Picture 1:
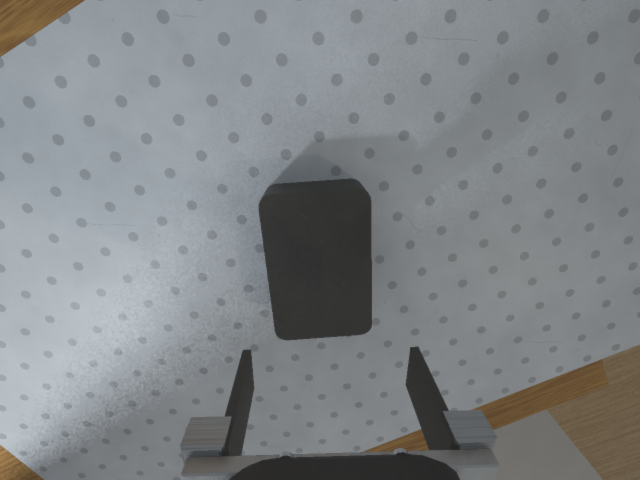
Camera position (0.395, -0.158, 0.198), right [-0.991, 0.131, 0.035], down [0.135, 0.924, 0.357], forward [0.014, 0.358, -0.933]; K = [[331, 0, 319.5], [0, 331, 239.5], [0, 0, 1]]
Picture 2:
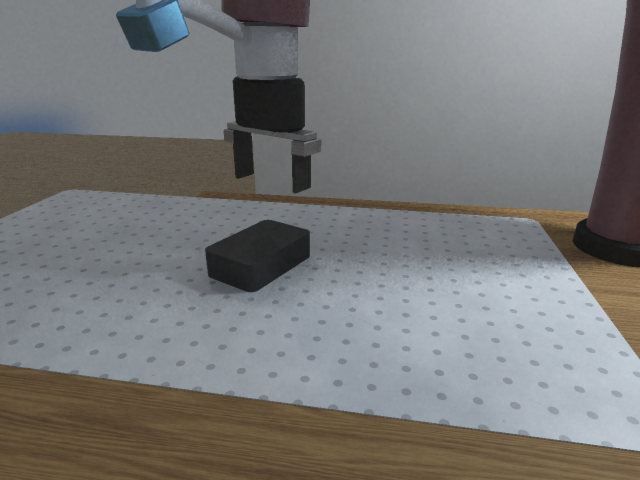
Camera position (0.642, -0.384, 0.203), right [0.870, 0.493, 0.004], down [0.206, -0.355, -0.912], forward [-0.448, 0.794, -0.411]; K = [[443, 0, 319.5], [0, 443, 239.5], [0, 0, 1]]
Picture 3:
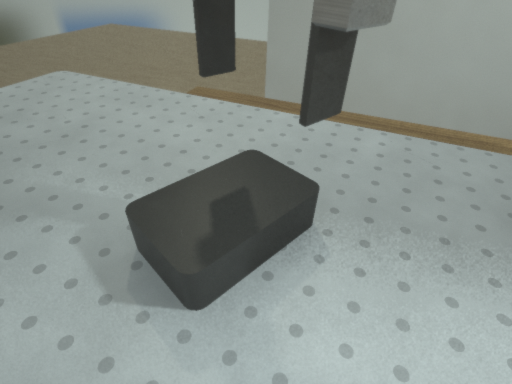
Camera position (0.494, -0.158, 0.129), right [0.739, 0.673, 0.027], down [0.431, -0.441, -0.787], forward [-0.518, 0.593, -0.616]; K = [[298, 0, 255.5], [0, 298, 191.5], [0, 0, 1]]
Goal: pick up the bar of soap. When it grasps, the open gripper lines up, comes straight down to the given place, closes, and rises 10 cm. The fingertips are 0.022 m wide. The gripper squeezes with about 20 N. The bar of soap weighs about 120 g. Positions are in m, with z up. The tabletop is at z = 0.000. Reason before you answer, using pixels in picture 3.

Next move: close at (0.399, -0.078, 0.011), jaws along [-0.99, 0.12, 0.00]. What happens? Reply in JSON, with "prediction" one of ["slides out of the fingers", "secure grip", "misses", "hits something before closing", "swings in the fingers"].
Open fingertips: (189, 191) and (264, 260)
Their height above the table: 0.011 m
Way in: clear.
The fingers overlap it by 0.016 m from their tips.
Width at the pads: 0.061 m
Once gripped, the pads press on it head-on.
Weight: about 120 g
Center of mass: (229, 215), 0.005 m horizontally from the middle of where it's gripped
The pads can hold that.
Answer: {"prediction": "secure grip"}
